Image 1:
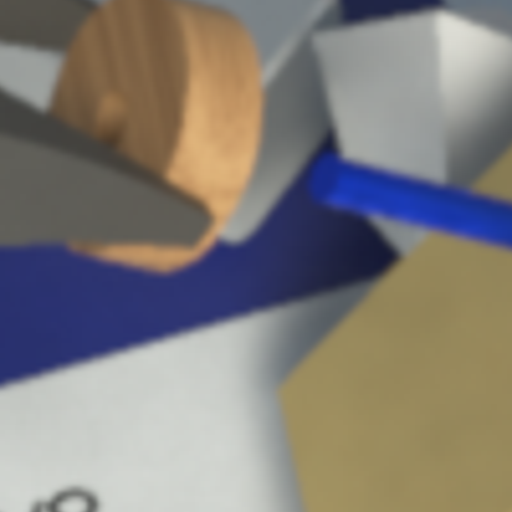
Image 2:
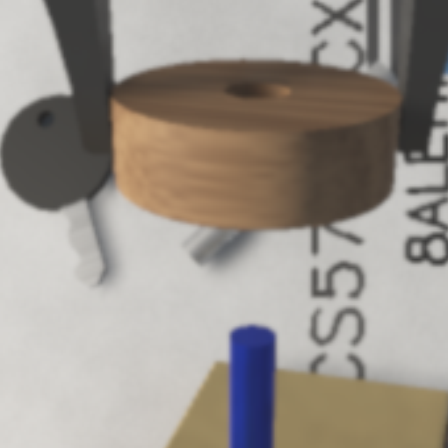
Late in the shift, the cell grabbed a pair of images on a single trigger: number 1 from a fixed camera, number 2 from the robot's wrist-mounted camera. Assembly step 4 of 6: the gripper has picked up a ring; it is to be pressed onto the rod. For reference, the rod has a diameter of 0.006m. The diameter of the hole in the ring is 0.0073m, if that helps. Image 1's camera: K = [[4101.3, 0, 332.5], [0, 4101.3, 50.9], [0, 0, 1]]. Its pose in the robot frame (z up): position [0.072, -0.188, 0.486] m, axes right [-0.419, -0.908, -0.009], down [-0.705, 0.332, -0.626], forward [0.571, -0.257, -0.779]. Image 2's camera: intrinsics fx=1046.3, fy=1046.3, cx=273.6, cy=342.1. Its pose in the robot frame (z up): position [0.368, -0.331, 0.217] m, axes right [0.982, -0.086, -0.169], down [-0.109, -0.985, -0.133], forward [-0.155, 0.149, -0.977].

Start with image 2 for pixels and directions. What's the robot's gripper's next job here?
Shift the ring 0.6 mm farther from the camera. Then guide it straight on.
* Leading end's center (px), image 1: [186, 138]
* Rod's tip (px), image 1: [324, 178]
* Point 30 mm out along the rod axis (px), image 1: [116, 124]
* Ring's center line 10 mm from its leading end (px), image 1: [115, 120]
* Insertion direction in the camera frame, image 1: [0.81, 0.22, 0.54]
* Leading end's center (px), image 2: [255, 180]
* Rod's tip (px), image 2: [253, 335]
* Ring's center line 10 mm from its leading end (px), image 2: [256, 94]
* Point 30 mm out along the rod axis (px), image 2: [256, 97]
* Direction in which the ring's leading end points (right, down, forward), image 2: [-0.02, 0.89, 0.46]
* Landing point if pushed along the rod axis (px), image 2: [253, 337]
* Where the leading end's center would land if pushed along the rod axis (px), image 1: [327, 174]
